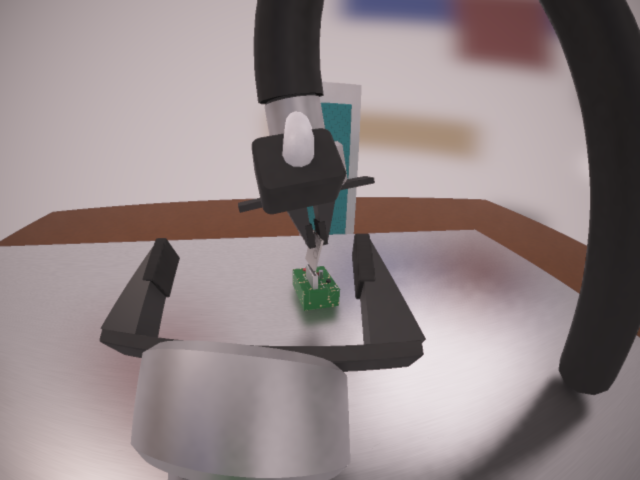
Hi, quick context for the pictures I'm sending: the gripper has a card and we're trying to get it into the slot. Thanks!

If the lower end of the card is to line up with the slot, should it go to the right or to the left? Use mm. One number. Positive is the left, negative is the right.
-2
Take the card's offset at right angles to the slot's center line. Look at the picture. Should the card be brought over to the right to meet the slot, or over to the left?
right
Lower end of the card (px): (310, 264)
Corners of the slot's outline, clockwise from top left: (307, 264), (309, 264), (316, 275), (314, 275)
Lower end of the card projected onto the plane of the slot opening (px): (310, 267)
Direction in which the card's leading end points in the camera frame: [-0.23, 0.90, 0.37]
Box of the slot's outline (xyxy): [307, 264, 316, 275]
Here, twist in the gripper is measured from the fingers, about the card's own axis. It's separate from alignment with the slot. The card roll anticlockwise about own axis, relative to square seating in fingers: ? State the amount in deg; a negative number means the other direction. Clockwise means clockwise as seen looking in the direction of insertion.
+4
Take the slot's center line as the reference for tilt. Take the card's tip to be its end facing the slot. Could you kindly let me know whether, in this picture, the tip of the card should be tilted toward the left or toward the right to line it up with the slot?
The tip should be tilted toward the right.
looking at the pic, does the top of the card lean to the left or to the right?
right
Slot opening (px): (311, 269)
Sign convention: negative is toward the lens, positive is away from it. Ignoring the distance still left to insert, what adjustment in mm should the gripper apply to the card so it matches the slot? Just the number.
-5
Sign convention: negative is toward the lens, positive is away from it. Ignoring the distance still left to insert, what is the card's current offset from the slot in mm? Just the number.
5
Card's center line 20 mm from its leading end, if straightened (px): (310, 245)
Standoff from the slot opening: 3 mm
